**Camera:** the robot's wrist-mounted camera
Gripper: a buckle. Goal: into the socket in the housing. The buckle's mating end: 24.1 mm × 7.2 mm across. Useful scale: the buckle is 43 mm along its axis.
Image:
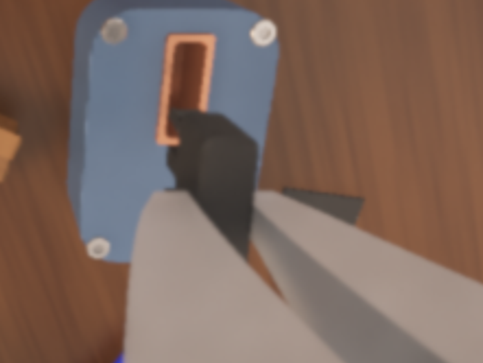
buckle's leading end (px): x=181, y=154
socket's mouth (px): x=185, y=91
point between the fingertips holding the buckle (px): x=210, y=202
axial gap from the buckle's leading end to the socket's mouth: 19.5 mm
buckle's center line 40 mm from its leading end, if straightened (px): x=236, y=228
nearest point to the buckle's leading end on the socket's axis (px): x=207, y=114
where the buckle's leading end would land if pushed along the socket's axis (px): x=162, y=128
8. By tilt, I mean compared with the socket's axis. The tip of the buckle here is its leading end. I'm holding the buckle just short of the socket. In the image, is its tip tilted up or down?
Down
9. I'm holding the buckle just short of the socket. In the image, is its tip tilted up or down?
Down
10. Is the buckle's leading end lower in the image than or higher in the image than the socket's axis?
lower
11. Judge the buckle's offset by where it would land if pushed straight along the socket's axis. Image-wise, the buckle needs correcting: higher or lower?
Higher
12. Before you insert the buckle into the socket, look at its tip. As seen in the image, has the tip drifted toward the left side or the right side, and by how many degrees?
The right side, 5 degrees
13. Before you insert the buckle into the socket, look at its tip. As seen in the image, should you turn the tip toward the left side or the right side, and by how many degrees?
The left side, 5 degrees
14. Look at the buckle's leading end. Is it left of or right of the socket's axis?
left
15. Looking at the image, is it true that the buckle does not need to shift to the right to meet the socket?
No
